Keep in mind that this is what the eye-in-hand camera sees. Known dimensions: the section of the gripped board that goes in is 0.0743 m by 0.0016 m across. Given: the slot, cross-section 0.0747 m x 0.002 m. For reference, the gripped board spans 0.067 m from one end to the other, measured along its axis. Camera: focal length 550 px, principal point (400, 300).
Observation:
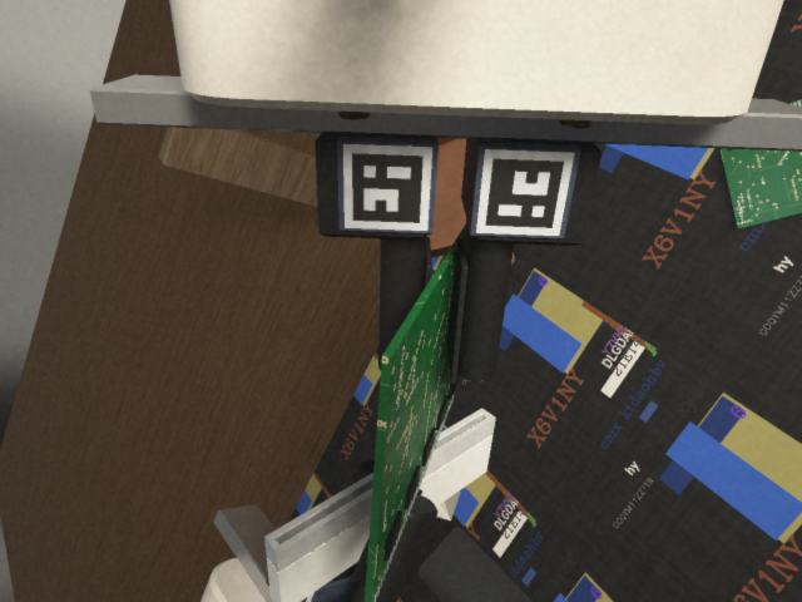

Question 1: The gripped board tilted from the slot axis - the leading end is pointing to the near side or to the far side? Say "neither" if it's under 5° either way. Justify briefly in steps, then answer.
If it were straight, the gripped board would be seen about 43° from end-on
It's seen about 42° from end-on
Its back end leans 43 - 42 = 1° to the near side, so its leading end points to the far side
Answer: neither

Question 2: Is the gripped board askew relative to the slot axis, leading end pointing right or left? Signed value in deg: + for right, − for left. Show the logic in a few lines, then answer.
Leading end at (418, 483)
50 mm back along its center line: (438, 326)
If it were straight, that would be at (433, 322)
The difference has a component of 5.7 px right
At about 4.5 px/mm, that's 5.7 / 4.5 = 1.3 mm
Its back end leans asin(1.3 / 50) = 1° that way, so its leading end points left
Answer: -1

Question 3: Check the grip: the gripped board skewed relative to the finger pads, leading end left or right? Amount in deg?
Left, 2°

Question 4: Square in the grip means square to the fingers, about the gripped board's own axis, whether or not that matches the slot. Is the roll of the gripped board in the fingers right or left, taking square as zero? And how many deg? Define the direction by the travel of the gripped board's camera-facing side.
Left, 17°

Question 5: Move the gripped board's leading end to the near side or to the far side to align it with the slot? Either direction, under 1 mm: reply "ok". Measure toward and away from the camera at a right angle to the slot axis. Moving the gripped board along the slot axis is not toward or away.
Far side

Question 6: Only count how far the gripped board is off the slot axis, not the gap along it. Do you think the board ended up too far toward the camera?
Yes

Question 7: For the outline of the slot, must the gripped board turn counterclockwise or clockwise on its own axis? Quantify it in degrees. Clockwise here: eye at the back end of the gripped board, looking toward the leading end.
Clockwise, 31°

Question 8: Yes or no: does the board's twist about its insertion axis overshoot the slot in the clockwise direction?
No

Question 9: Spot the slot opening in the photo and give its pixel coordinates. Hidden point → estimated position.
(396, 468)

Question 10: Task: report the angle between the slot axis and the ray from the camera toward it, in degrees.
45°

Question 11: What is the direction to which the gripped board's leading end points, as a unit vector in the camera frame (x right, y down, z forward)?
[-0.08, 0.86, 0.50]

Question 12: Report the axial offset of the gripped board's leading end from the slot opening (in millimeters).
2.1 mm

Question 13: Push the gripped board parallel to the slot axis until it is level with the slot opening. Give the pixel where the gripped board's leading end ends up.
(417, 489)

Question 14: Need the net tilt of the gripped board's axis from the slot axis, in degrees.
2°

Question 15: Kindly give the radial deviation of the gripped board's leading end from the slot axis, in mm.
9.1 mm
